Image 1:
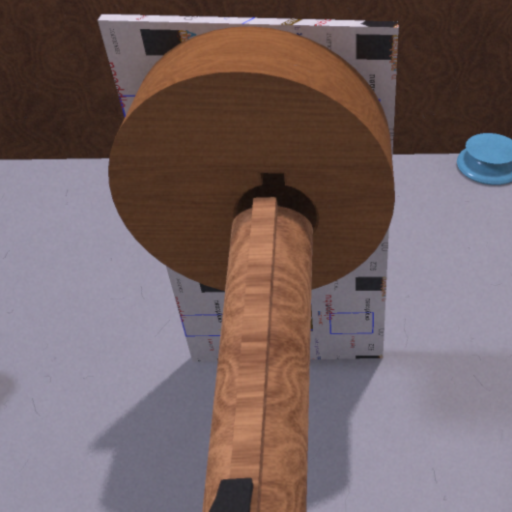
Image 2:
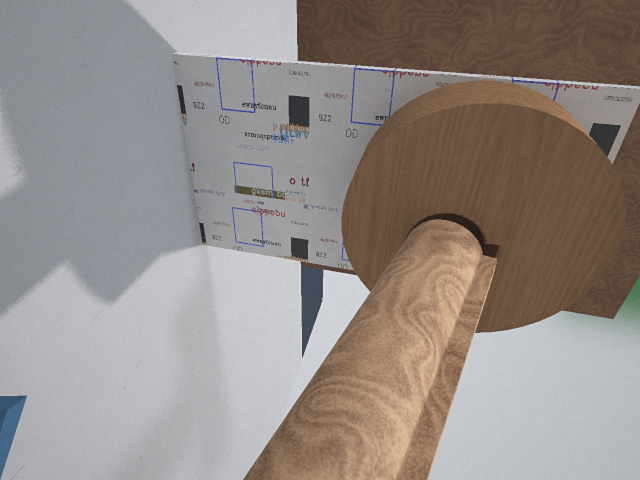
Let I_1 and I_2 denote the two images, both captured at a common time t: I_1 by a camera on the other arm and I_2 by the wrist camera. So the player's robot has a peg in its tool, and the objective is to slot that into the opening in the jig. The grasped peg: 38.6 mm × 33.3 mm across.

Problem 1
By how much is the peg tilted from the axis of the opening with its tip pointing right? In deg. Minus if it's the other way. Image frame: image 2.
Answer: 15
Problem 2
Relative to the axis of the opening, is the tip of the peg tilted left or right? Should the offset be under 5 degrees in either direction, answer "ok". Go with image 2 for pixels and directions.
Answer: right
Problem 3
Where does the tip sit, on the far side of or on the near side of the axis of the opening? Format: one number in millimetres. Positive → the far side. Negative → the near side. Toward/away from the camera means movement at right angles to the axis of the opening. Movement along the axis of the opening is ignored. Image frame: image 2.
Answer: -1.2
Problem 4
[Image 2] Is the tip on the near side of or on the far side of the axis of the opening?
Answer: near side
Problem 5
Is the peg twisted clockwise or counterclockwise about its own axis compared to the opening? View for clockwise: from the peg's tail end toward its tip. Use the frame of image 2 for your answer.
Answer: counterclockwise
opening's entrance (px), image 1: [276, 217]
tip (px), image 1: [272, 227]
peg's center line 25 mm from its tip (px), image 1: [269, 279]
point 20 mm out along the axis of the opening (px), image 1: [272, 249]
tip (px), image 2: [443, 252]
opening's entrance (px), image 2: [444, 247]
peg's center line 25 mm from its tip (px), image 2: [427, 284]
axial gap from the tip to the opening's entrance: 5.9 mm
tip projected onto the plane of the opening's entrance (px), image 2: [443, 245]
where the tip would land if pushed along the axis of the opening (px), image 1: [274, 218]
